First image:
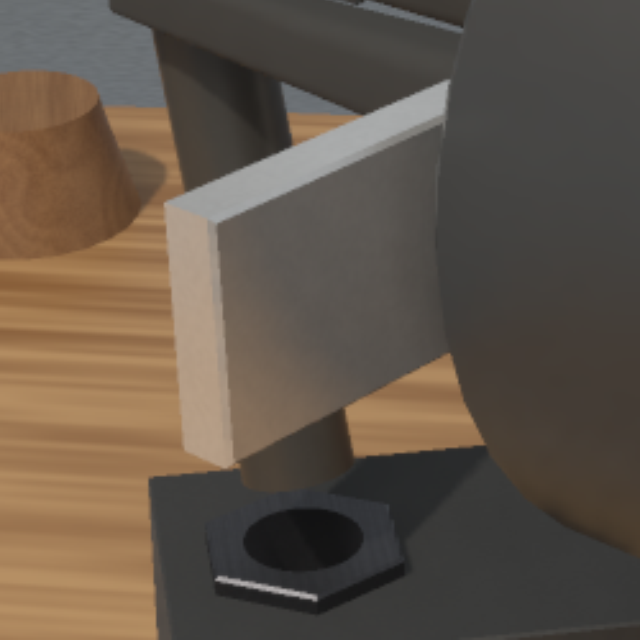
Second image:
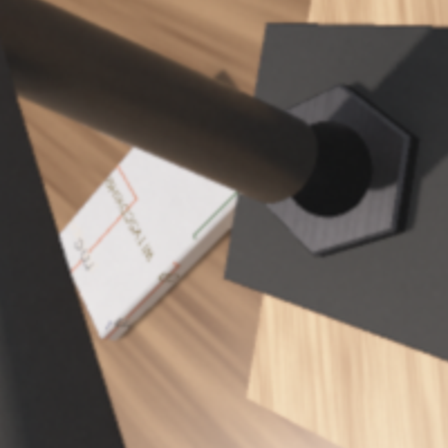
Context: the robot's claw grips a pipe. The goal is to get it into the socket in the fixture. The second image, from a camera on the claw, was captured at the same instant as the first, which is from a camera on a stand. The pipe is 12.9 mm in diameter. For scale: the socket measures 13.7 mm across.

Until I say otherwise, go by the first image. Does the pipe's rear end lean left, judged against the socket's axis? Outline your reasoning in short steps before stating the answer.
Tip at [298, 469]
30 mm back along its center line: [247, 214]
If it were straight, that would be at [288, 227]
The difference has a component of 40.6 px left
At about 9.12 px/mm, that's 40.6 / 9.12 = 4.5 mm
Its rear end leans asin(4.5 / 30) = 9° that way, so its tip points right
Answer: Yes

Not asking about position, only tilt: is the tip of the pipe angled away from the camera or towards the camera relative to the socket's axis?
Towards
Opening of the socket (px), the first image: [303, 539]
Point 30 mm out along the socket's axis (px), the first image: [293, 300]
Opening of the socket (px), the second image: [325, 168]
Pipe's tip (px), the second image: [276, 158]
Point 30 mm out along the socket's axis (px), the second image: [159, 134]
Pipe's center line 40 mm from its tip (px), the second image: [29, 48]
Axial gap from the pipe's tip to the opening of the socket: 9.0 mm
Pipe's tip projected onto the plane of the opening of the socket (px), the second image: [323, 168]
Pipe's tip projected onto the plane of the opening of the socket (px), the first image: [301, 539]

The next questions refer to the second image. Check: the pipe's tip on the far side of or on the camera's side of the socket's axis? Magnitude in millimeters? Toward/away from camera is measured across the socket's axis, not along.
Far side, 0.2 mm

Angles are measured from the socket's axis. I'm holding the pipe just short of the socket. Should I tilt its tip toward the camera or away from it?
Away from the camera.

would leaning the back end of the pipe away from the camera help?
no
